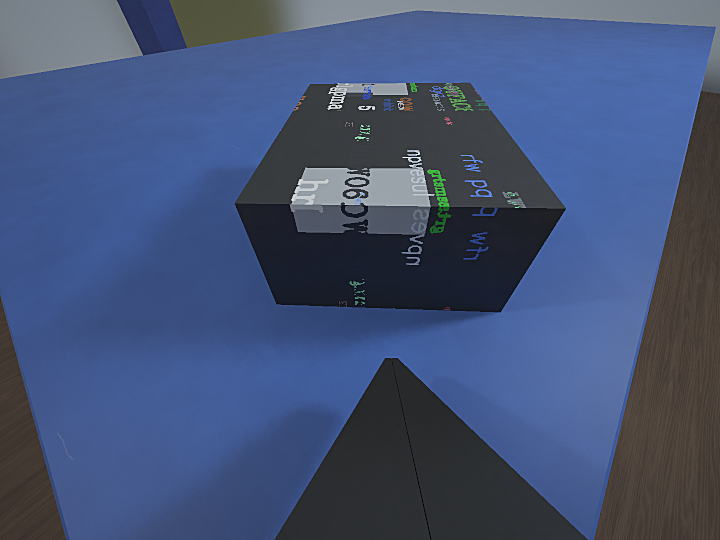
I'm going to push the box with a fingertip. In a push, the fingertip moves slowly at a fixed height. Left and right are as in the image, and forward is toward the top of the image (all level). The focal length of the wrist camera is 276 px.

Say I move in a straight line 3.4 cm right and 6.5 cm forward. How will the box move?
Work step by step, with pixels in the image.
The push goes from [390, 372] to [442, 257].
In the image, it goes mostly up.
The center of mass is at [387, 177]. Projected to the push's height, it's at [386, 194].
The push's line passes right of the center of mass.
Pushing up, right of the center of mass, turns it counterclockwise.
Answer: It slides, and turns counterclockwise by about 10° (seen from above).

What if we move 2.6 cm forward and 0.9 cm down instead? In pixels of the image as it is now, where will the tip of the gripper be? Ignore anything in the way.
[385, 328]

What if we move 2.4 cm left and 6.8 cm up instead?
[304, 253]
